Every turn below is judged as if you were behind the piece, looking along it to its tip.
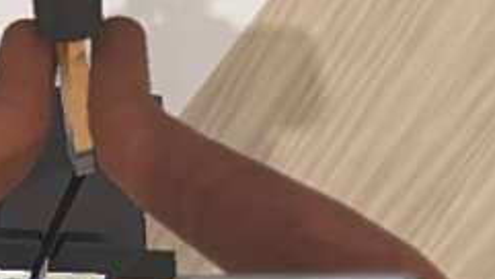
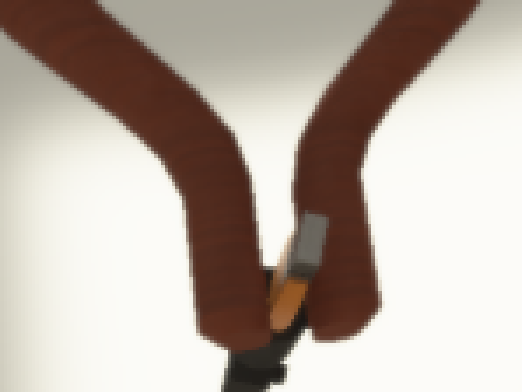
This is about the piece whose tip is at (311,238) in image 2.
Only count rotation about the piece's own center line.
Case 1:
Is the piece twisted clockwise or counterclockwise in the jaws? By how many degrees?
counterclockwise, 18°

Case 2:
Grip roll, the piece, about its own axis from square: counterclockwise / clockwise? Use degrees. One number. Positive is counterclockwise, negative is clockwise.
18
